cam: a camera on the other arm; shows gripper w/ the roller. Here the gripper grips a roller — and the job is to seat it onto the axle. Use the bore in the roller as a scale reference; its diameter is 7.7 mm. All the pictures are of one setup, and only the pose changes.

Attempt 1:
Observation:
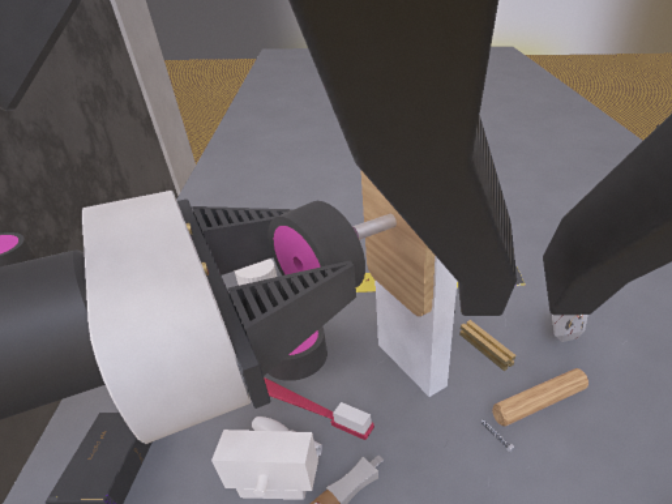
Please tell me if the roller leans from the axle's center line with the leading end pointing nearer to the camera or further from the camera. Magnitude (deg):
9° further

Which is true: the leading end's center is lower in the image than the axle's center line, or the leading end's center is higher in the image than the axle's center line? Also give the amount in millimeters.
2.3 mm lower

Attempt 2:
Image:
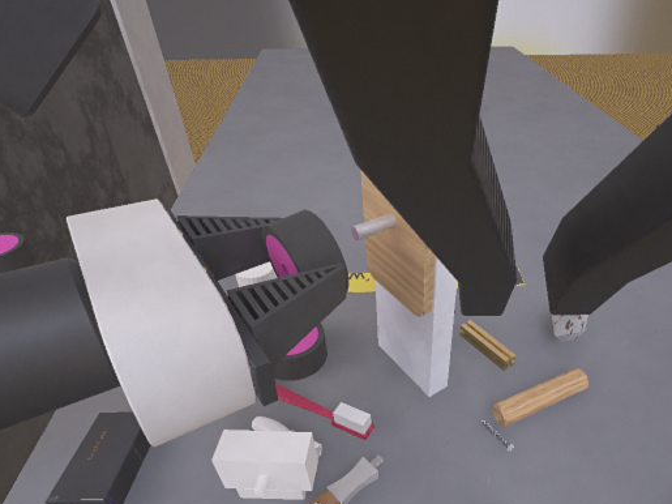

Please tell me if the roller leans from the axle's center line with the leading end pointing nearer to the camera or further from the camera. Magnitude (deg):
1° nearer

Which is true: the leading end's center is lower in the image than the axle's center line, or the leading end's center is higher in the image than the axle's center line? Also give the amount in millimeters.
4.0 mm lower

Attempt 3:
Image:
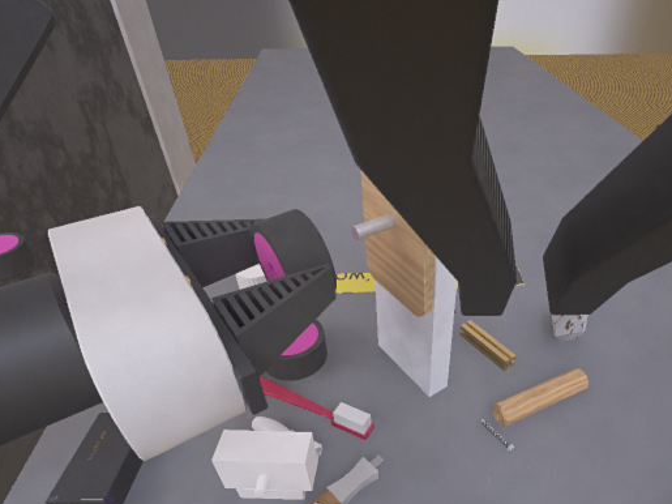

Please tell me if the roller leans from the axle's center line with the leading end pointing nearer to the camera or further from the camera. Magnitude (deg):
2° nearer

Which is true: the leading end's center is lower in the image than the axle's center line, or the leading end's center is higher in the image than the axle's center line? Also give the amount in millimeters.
2.6 mm lower

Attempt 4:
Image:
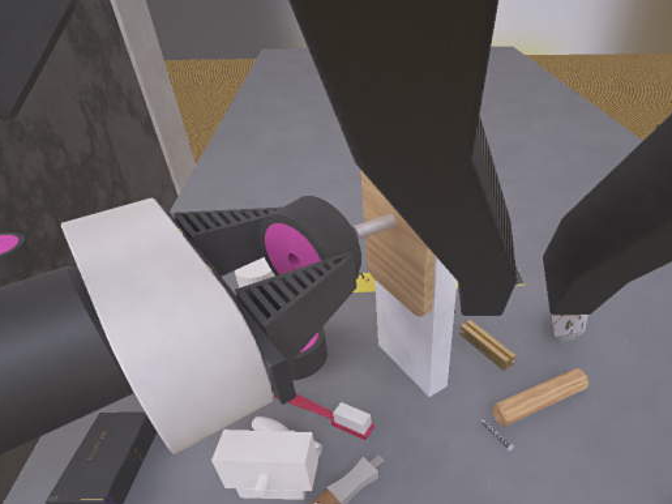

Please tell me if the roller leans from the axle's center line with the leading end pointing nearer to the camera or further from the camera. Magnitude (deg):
16° further

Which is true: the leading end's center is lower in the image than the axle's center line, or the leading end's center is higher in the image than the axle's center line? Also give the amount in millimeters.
1.8 mm higher

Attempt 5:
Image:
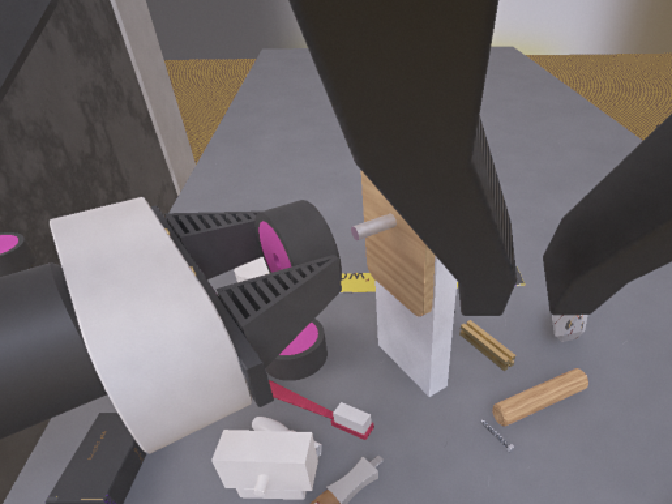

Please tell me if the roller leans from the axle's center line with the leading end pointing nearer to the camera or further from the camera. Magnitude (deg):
0°

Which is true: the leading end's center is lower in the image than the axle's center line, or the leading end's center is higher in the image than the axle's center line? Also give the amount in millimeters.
0.0 mm

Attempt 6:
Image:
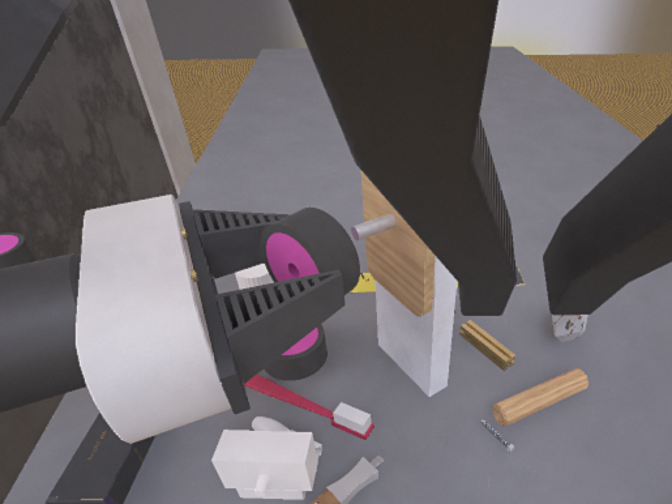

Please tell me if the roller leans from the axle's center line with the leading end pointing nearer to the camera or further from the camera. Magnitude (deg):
14° further

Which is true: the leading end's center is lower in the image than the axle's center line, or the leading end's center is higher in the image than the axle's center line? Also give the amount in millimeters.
3.5 mm lower

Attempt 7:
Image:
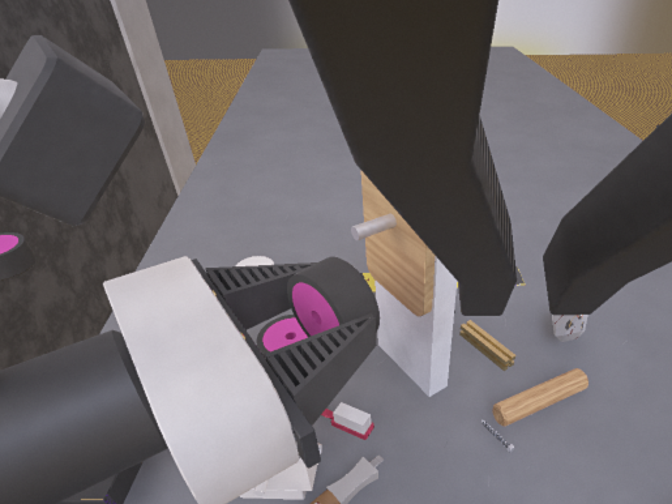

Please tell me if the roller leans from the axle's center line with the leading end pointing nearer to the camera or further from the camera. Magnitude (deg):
9° further

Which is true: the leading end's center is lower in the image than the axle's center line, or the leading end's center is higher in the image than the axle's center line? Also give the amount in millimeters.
29.0 mm lower

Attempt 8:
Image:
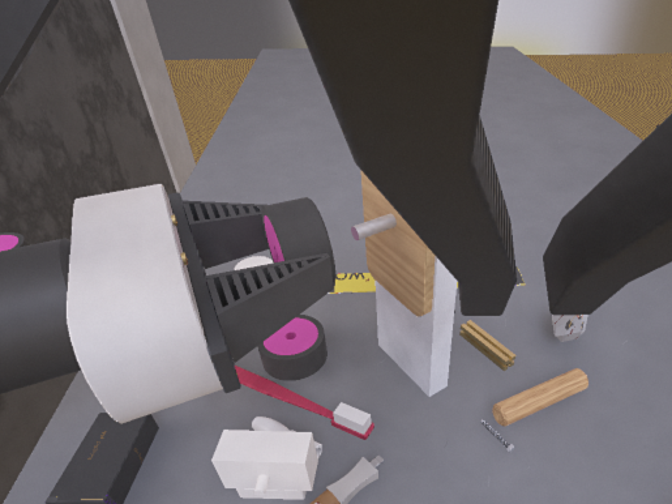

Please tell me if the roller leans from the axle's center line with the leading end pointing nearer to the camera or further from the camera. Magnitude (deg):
8° nearer

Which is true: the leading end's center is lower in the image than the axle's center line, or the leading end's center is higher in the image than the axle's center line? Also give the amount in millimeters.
1.1 mm higher
